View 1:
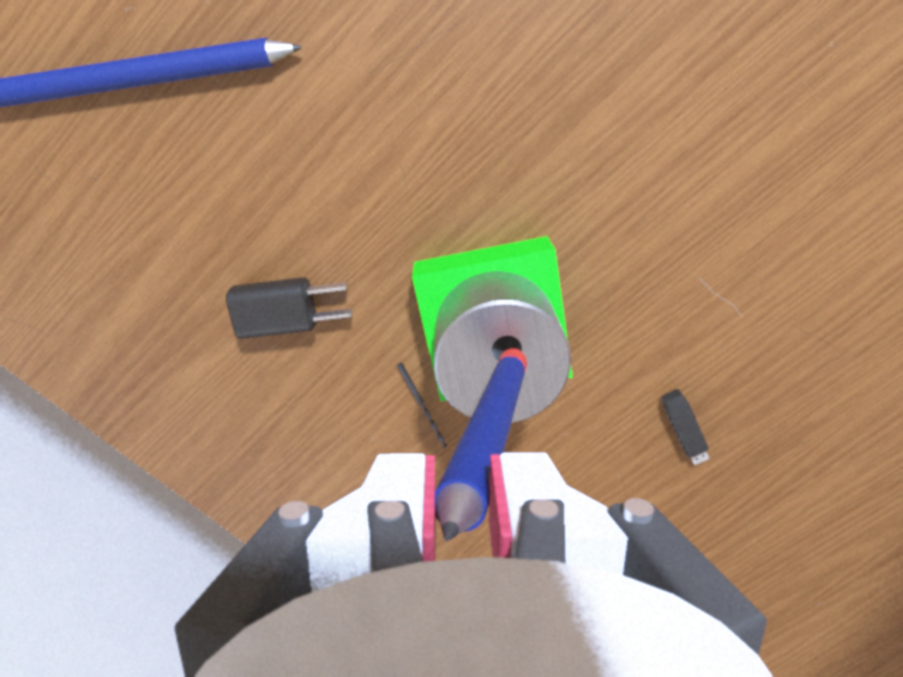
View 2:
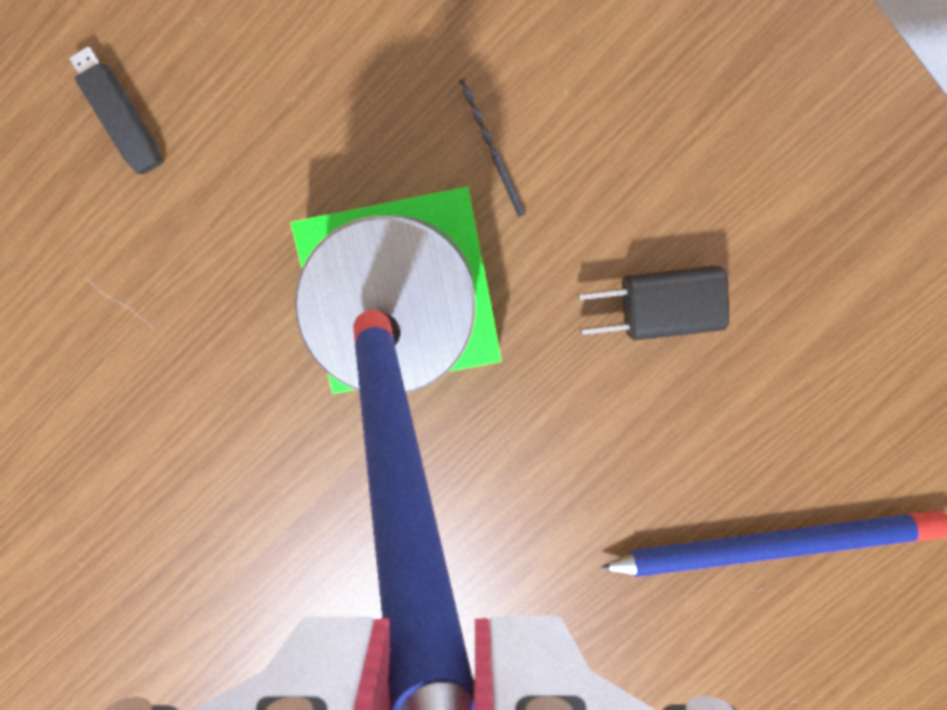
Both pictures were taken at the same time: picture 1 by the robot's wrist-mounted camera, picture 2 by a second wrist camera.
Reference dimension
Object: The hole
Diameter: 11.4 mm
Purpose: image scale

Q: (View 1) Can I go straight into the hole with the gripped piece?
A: No. Tilt the gripped piece's tail end 8° right and 15° to the far side, pivoting on its leading end. Shift the gripped piece 1.2 mm left and 3.1 mm to the near side. Then push it straight in.
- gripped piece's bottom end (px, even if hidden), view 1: [513, 362]
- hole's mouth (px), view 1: [506, 349]
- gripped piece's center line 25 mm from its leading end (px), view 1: [507, 378]
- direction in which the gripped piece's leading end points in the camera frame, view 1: [0.17, -0.18, 0.97]
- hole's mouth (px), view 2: [381, 332]
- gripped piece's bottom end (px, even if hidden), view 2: [371, 326]
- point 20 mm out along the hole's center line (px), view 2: [371, 345]
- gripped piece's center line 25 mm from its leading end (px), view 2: [377, 363]
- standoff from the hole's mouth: 5.6 mm
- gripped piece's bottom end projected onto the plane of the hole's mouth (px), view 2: [374, 323]
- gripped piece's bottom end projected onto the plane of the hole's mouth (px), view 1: [511, 355]

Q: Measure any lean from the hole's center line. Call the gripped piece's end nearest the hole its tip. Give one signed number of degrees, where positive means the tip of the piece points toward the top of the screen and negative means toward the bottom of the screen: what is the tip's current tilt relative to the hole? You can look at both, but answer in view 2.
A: 12
